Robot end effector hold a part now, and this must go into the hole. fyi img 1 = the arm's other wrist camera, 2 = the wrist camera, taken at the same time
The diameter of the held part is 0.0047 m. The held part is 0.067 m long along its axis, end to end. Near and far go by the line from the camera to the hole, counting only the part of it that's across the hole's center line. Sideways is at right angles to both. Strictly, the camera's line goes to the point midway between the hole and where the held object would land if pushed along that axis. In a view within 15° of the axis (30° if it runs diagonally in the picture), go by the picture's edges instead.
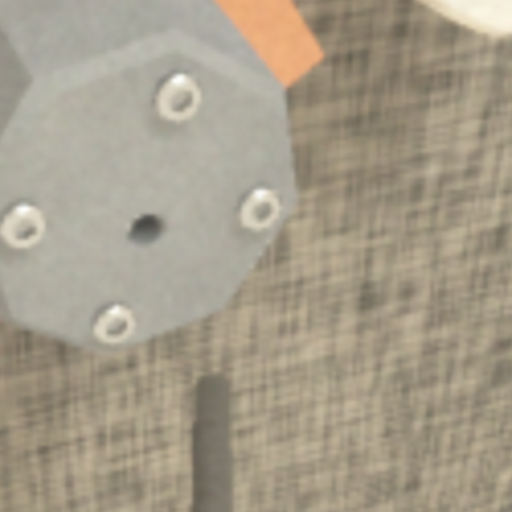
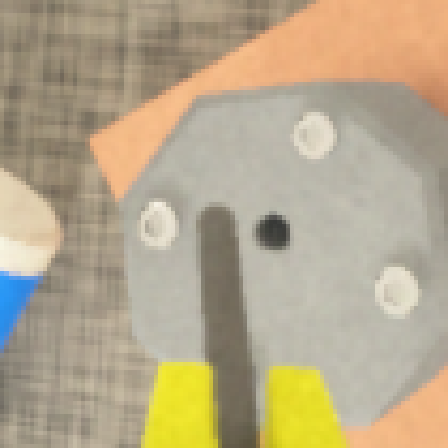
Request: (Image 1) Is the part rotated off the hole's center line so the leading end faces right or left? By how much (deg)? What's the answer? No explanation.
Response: Right, 12°

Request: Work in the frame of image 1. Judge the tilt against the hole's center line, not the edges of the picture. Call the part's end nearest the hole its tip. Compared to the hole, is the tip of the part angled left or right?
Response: Right.

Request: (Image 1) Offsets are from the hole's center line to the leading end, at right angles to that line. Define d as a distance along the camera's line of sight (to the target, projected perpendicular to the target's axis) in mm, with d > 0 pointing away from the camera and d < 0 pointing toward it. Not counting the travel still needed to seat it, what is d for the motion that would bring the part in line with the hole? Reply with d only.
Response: -2.4

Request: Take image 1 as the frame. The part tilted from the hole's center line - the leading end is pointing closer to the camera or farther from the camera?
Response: Farther

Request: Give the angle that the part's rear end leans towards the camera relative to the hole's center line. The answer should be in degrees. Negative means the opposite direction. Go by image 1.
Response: 25
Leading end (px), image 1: (212, 388)
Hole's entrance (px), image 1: (147, 232)
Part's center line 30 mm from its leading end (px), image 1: (212, 496)
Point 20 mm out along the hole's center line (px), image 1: (200, 317)
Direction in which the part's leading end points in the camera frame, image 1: [0.00, -0.54, 0.84]
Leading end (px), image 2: (216, 221)
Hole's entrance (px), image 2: (272, 232)
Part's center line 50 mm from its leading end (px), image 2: (234, 437)
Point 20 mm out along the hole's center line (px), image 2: (224, 244)
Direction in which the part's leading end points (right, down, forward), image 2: [0.04, -0.23, 0.97]
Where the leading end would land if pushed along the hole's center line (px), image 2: (288, 206)
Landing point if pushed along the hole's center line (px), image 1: (133, 257)
